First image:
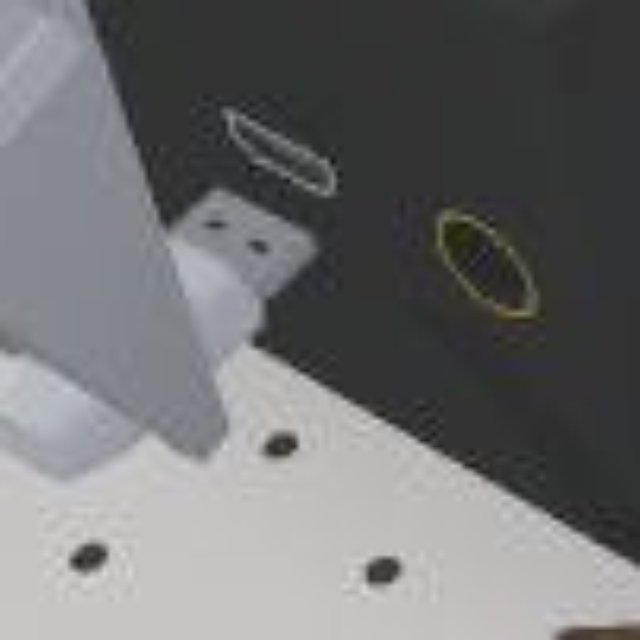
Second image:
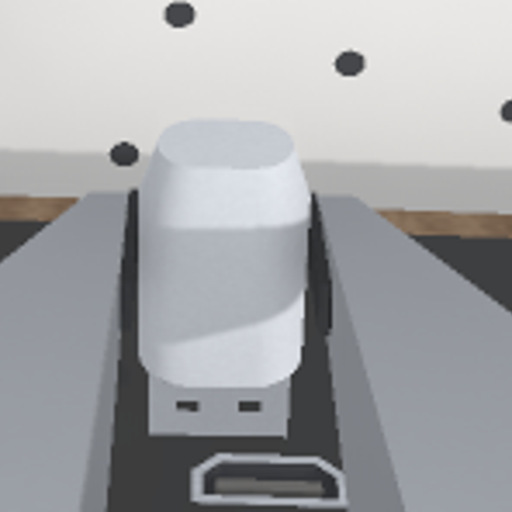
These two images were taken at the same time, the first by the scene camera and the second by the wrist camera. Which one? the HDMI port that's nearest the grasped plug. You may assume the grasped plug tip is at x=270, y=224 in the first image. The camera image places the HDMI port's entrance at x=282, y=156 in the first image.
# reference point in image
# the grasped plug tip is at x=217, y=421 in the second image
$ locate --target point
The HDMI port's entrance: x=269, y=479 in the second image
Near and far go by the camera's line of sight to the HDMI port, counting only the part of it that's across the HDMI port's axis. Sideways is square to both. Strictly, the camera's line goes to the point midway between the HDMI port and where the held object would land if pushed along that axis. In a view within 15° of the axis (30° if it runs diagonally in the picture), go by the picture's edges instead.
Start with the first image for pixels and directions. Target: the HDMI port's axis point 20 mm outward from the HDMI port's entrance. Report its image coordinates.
x=145, y=272

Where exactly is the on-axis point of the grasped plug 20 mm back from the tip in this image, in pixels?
x=134, y=348

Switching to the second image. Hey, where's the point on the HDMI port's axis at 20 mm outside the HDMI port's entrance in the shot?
x=283, y=336

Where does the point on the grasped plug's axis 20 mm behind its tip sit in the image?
x=222, y=269

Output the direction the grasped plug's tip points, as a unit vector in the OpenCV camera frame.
[-0.01, 0.86, 0.50]

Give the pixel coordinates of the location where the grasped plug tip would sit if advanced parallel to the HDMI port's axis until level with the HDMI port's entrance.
x=213, y=474

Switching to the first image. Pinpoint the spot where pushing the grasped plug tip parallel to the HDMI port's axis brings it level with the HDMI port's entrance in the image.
x=321, y=180

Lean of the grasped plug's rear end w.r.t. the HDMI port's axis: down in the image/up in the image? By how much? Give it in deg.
Down, 2 degrees

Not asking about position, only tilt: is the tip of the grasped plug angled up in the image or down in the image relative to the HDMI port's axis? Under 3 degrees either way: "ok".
ok

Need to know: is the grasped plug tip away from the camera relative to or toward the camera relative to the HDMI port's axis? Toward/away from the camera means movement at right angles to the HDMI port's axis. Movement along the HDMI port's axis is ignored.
Toward

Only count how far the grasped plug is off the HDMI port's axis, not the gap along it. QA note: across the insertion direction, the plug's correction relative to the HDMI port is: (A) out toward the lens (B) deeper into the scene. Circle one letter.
B

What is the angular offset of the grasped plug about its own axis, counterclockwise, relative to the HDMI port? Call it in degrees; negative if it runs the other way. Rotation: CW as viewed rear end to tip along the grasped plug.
0

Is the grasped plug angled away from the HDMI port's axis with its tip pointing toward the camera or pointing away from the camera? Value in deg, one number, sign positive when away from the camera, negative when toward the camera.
+1

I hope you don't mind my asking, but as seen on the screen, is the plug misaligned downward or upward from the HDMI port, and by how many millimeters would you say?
Downward, 4.7 mm
